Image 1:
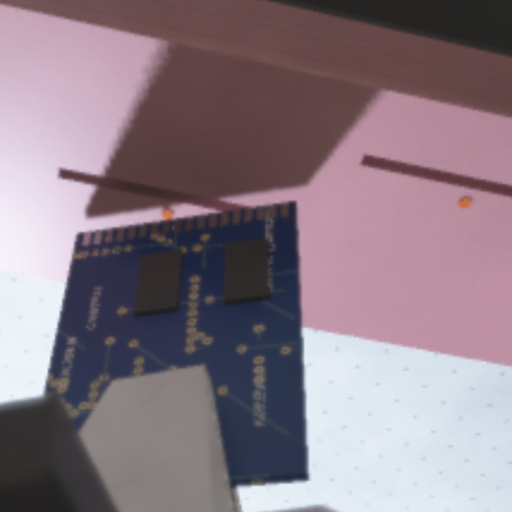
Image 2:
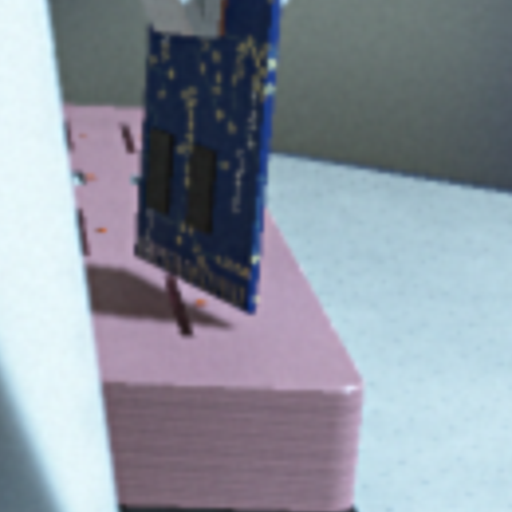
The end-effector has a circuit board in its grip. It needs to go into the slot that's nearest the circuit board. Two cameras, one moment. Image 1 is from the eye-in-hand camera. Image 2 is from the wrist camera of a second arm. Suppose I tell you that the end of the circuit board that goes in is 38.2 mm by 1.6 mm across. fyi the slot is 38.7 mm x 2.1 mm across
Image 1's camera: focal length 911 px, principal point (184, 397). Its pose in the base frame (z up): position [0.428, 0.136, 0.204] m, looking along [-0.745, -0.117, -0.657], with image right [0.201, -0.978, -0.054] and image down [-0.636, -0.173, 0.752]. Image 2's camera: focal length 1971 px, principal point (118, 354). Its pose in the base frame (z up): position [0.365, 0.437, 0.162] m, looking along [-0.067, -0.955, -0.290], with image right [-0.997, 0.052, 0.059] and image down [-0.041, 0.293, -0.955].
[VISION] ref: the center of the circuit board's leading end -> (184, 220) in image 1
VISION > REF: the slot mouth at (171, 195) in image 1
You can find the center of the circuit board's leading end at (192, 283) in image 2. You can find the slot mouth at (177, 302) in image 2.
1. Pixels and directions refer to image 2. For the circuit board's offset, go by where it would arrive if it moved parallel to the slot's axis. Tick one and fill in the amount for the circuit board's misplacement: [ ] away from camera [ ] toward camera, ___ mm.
Away from camera, 3.1 mm
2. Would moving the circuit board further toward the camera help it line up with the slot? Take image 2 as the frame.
Yes
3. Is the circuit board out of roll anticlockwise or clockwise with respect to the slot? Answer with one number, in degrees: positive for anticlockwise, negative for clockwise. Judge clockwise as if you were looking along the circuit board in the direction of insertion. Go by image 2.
+24
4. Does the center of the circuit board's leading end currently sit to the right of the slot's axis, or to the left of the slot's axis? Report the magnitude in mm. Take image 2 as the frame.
2.2 mm right
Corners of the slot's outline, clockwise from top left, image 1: (59, 167), (283, 213), (280, 222), (57, 178)
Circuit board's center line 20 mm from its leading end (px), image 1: (177, 300)
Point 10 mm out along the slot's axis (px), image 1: (167, 233)
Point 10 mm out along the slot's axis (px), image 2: (181, 243)
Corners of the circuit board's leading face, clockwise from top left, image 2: (134, 256), (142, 255), (256, 314), (247, 315)
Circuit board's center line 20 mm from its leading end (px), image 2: (200, 164)
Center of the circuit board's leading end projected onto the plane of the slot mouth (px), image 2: (191, 298)
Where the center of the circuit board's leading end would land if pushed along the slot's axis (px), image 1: (185, 210)
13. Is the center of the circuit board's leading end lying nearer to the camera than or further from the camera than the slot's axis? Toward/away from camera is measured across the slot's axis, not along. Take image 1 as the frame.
Further
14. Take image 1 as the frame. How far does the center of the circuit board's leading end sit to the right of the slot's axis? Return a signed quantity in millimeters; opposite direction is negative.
+2.6
